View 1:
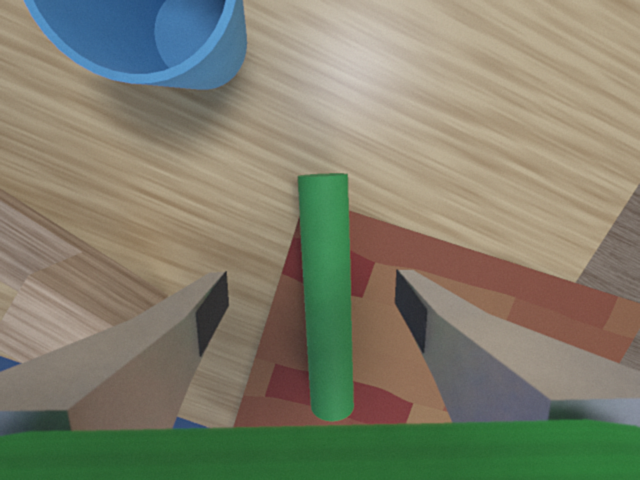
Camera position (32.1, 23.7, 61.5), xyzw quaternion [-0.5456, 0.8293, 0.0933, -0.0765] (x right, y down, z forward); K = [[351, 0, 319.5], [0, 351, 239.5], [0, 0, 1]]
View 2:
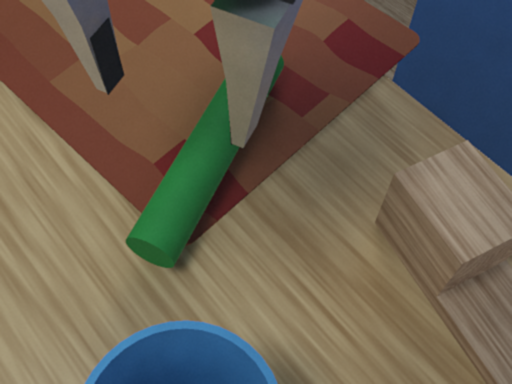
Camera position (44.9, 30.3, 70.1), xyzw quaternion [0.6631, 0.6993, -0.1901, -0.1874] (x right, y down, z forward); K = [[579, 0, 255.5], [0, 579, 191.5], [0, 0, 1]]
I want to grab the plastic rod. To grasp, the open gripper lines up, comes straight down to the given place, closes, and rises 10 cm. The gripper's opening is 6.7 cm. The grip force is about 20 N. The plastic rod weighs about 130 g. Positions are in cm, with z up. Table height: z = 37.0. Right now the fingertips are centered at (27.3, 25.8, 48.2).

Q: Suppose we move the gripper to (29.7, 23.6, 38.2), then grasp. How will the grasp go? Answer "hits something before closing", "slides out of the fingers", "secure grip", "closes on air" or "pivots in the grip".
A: secure grip

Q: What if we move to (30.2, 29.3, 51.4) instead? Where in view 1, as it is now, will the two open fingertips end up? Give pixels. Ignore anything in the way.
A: (54, 290) and (277, 287)

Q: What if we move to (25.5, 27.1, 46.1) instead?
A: (230, 314) and (371, 312)

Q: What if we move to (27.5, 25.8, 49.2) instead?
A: (220, 294) and (399, 292)

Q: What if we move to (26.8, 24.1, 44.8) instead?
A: (279, 259) and (414, 257)
